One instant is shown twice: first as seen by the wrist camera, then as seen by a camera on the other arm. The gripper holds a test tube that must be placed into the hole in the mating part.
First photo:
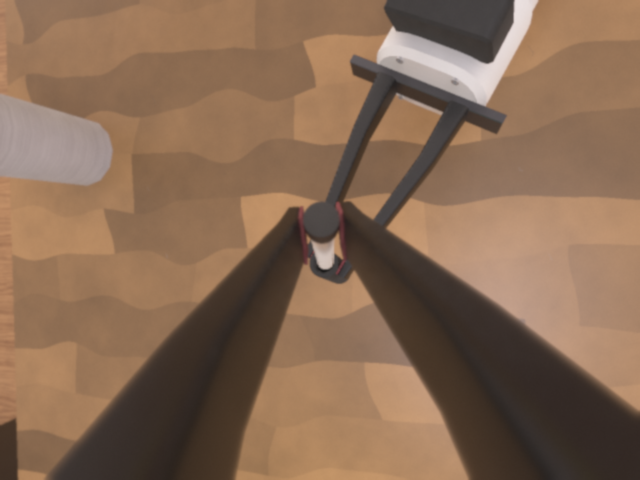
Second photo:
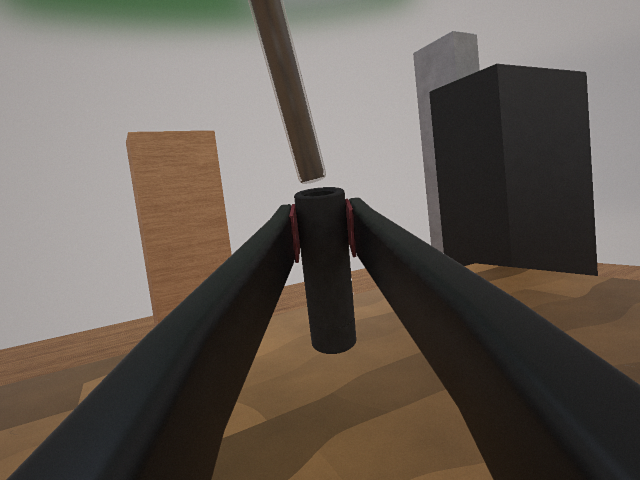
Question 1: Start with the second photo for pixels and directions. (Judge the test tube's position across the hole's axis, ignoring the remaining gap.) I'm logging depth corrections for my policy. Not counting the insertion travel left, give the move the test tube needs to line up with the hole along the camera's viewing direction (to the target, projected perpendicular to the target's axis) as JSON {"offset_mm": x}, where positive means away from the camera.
{"offset_mm": 1.4}
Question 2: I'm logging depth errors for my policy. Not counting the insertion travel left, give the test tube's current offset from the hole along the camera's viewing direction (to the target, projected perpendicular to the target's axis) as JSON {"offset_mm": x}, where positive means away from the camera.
{"offset_mm": -1.4}
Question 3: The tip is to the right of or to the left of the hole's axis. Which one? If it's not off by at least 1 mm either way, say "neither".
Left
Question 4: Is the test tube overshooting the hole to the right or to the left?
left
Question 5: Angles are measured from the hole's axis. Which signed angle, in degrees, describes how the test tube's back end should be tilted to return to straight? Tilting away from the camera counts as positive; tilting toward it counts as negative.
+5°
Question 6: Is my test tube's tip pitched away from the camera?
Yes.
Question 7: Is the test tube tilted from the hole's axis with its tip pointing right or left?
Right
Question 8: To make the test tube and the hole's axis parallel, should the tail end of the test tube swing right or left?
Right
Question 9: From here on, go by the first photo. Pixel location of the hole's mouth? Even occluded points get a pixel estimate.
[323, 262]
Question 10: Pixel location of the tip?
[325, 261]
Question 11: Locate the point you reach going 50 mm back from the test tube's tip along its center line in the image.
[324, 246]
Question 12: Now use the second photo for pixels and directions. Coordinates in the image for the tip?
[313, 179]
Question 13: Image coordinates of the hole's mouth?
[319, 192]
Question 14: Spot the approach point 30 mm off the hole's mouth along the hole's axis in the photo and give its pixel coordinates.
[309, 96]
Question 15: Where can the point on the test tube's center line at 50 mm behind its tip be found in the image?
[267, 7]
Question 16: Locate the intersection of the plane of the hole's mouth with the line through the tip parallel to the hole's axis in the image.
[314, 193]
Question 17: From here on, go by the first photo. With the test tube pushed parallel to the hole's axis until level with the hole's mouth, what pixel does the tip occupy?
[327, 262]
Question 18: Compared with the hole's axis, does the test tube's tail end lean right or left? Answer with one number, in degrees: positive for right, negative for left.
10
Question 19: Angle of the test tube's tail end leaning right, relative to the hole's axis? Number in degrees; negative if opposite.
10
